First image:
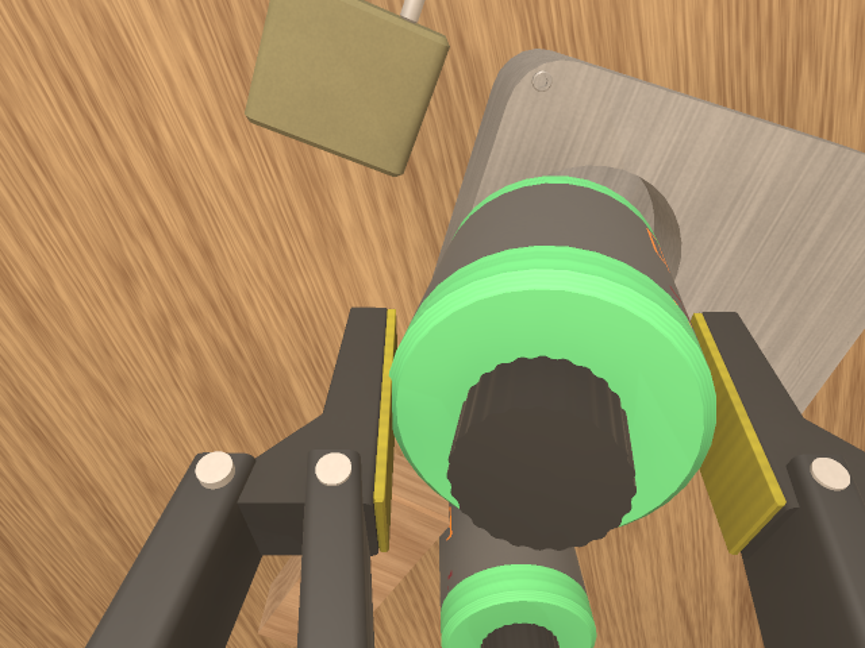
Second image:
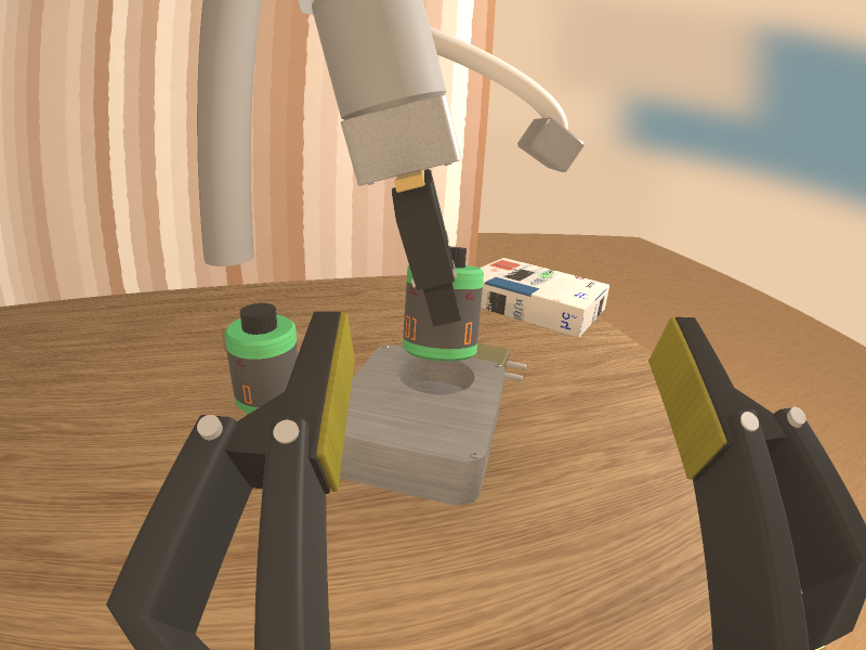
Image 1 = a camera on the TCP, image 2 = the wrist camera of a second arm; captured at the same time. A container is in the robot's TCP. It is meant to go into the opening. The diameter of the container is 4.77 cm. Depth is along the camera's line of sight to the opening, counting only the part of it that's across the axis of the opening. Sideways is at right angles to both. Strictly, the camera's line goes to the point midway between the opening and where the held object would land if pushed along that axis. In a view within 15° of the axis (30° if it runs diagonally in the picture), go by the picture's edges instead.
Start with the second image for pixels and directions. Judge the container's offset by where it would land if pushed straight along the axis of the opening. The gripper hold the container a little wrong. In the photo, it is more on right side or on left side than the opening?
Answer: Right side

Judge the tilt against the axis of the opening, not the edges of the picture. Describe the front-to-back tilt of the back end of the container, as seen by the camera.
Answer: Leaning away from the camera

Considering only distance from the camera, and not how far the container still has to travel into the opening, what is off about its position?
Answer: It is too far from the camera

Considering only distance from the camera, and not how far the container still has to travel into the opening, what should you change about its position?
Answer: Move it closer to the camera

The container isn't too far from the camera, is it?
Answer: Yes, it is.
